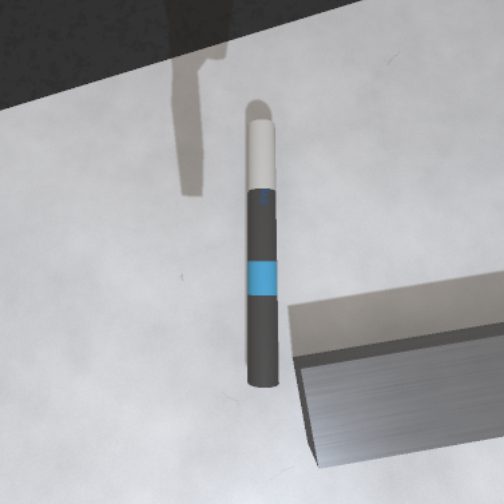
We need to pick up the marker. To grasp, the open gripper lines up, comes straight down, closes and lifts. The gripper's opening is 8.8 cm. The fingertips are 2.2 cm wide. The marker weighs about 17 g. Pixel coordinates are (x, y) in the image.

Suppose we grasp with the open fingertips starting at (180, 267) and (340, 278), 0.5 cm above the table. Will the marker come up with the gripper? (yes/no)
yes
